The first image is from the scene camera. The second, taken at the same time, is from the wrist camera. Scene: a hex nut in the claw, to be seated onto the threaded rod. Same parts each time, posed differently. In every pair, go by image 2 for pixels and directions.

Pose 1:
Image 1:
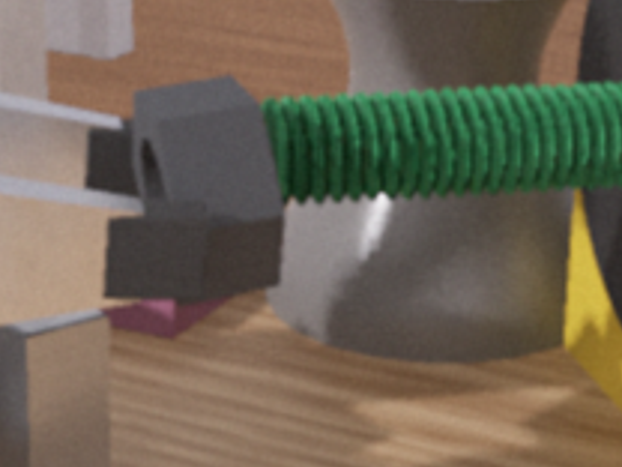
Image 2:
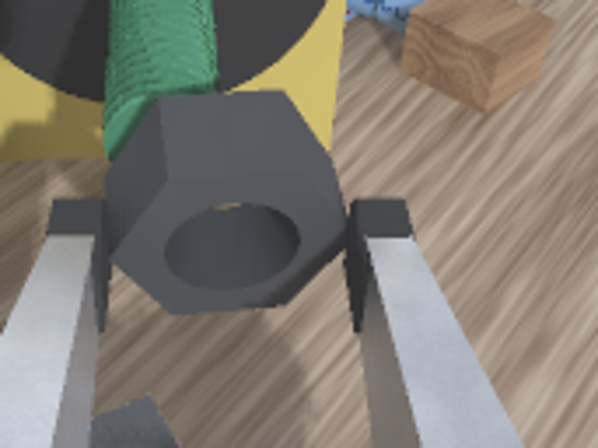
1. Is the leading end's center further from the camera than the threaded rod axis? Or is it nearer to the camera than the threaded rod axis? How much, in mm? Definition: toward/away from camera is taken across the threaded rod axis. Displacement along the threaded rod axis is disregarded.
further, 2.0 mm
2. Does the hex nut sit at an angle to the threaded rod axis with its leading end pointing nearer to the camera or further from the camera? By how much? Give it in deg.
nearer, 7 degrees
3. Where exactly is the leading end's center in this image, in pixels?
(218, 167)

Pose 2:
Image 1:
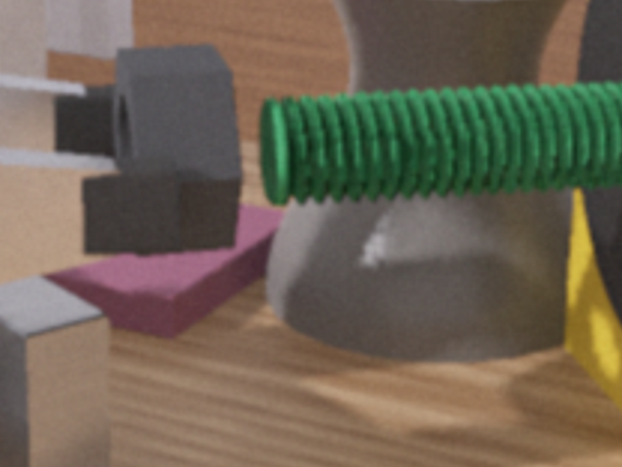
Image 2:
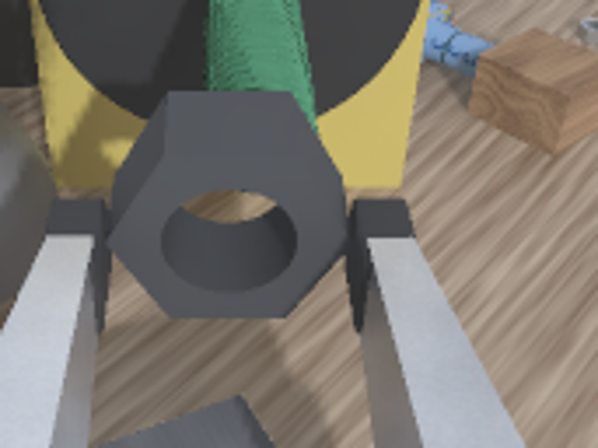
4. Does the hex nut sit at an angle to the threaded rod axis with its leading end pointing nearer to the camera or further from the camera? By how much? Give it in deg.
nearer, 1 degree
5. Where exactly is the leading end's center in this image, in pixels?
(227, 174)

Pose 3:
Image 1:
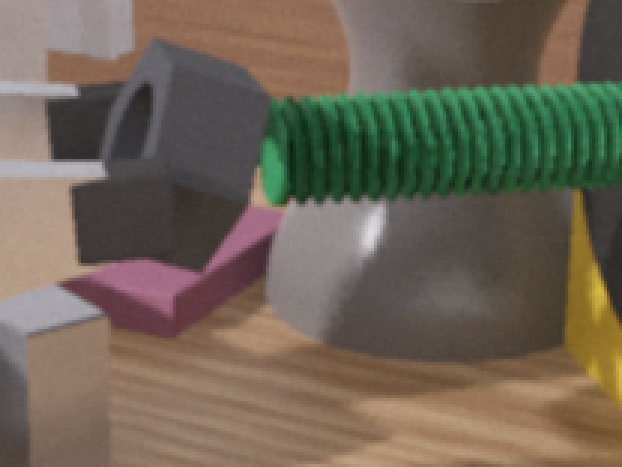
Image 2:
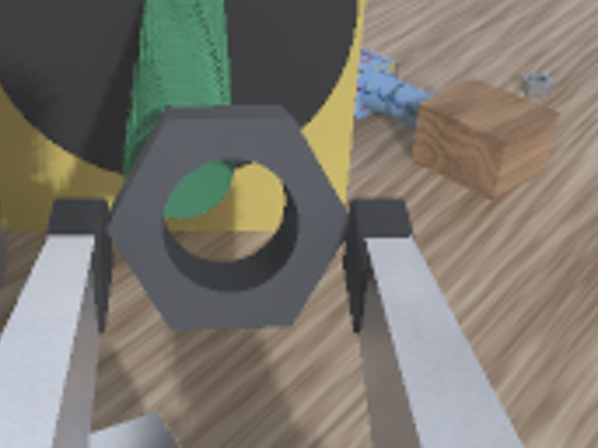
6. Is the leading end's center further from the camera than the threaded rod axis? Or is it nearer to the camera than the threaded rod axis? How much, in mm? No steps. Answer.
further, 0.1 mm
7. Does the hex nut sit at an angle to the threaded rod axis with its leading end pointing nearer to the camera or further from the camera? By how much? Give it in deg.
further, 21 degrees
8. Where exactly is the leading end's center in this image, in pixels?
(223, 202)

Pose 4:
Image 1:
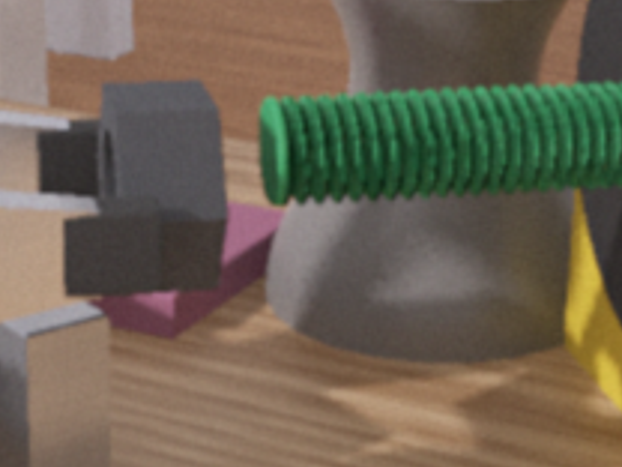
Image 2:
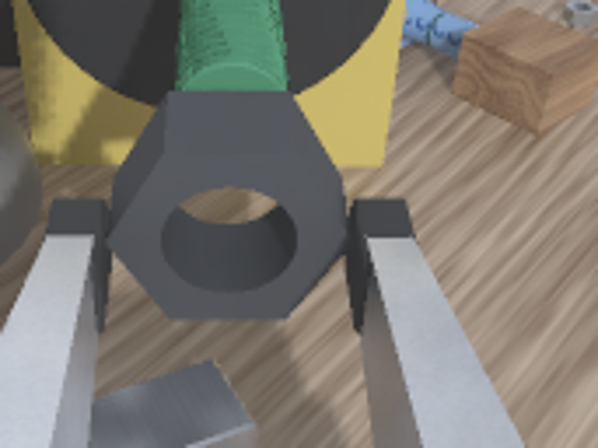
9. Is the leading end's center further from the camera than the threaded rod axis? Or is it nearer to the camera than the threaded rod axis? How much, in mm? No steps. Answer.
further, 5.4 mm
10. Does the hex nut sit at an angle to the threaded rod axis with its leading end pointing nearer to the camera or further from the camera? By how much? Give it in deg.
0 degrees
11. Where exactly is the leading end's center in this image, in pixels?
(227, 175)

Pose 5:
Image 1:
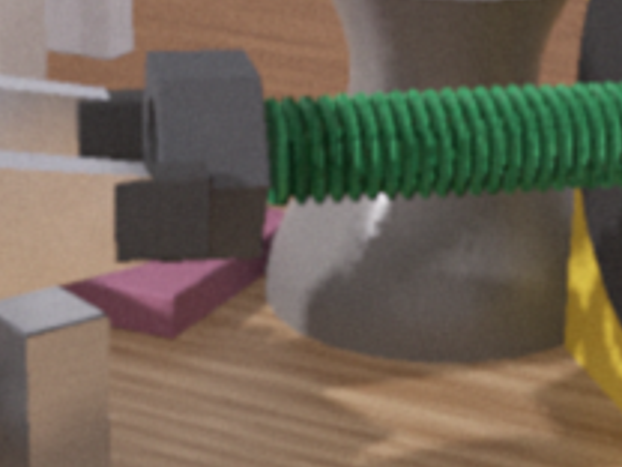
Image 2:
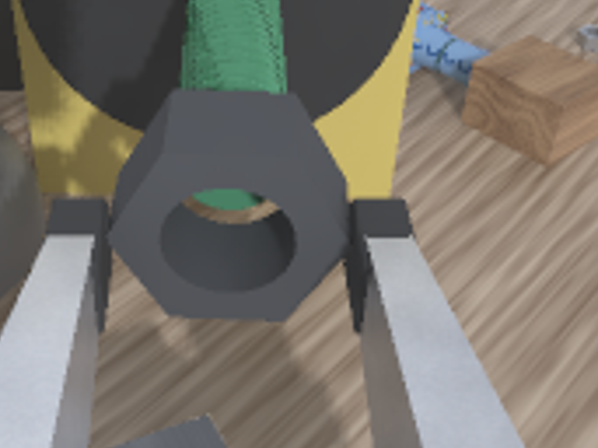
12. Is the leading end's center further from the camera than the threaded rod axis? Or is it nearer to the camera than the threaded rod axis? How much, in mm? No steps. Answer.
nearer, 0.2 mm
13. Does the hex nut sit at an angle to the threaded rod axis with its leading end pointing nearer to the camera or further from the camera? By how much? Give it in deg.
0 degrees
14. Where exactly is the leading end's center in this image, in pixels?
(232, 175)
